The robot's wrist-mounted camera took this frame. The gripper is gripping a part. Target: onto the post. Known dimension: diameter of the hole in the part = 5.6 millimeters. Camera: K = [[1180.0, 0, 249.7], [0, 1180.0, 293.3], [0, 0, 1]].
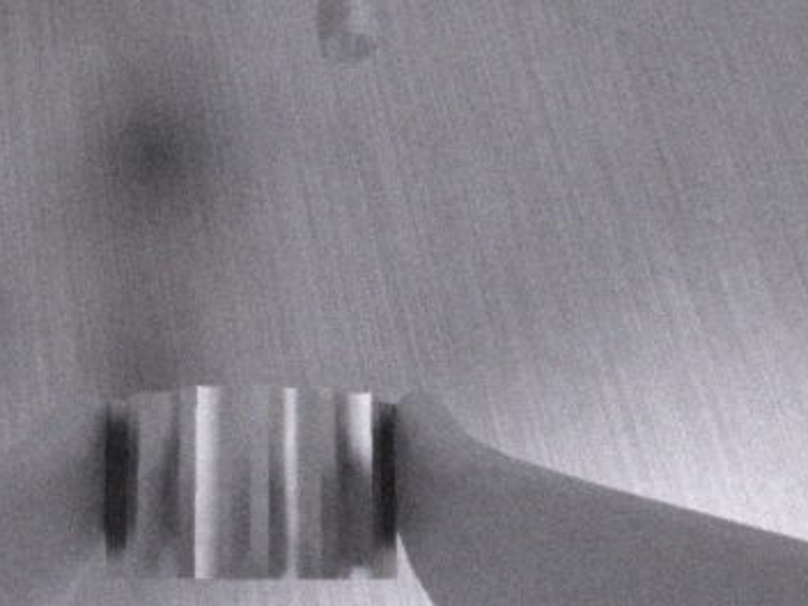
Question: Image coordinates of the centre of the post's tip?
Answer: (347, 48)
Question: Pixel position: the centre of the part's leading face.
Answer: (250, 407)
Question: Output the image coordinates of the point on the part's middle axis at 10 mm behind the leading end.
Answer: (249, 500)
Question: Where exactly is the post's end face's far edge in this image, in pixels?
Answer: (346, 63)
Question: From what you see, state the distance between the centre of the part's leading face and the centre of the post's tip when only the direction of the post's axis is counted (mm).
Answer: 26
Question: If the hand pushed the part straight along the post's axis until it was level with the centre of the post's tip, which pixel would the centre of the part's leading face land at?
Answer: (250, 192)
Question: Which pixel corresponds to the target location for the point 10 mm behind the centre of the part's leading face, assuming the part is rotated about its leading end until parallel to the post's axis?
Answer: (250, 499)
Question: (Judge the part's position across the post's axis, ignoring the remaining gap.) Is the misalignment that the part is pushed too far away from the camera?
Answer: Yes
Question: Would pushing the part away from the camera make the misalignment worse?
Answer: Yes
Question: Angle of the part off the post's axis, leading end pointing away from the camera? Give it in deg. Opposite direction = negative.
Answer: -6.2
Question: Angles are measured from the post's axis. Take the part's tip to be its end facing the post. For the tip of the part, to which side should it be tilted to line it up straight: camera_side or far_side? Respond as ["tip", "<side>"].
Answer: ["tip", "far_side"]
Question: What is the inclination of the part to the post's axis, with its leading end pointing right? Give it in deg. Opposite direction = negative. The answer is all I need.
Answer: 0.4
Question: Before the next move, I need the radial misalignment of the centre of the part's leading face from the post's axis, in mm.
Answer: 33
